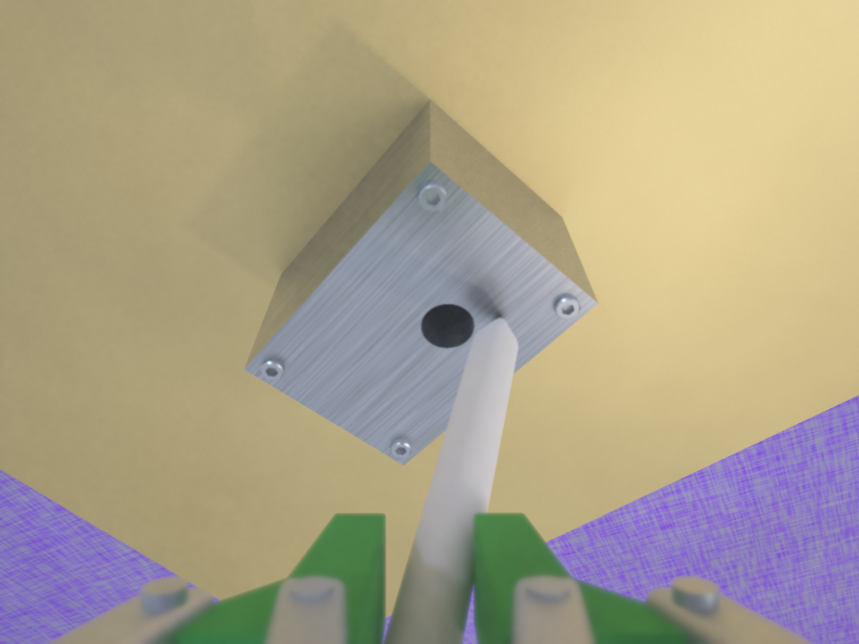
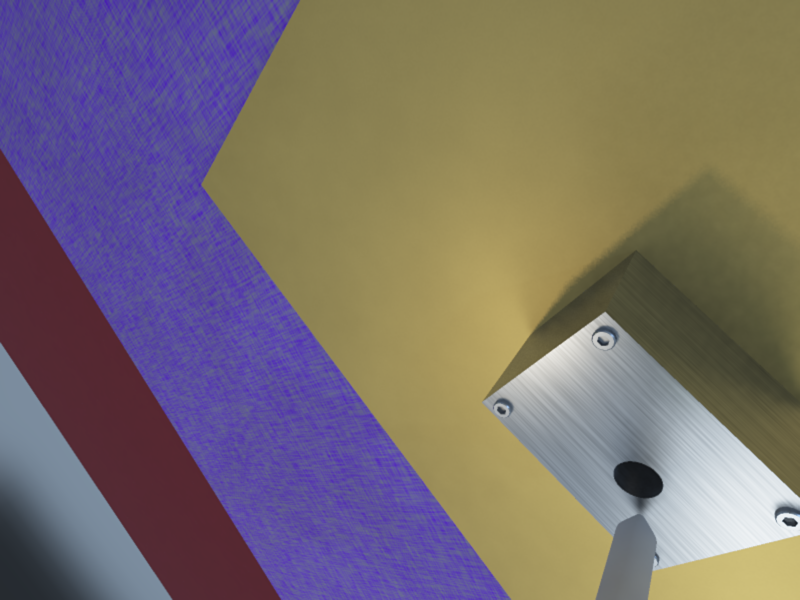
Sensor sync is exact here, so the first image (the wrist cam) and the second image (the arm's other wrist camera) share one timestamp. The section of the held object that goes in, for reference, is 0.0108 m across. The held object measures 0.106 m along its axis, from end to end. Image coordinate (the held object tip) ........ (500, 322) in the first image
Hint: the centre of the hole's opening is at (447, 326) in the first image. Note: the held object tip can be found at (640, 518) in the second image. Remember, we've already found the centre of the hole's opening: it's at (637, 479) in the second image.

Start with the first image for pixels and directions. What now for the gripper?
Swing the held object's rear end 13° right, pivoting on its tip. Move the held object 13.2 mm left. Then push it straight in.
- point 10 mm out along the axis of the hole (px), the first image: (448, 350)
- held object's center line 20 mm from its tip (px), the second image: (630, 560)
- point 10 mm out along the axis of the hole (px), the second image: (631, 504)
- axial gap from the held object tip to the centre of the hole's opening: 1.6 mm
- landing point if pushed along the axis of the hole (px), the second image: (640, 514)
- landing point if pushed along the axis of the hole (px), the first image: (500, 318)
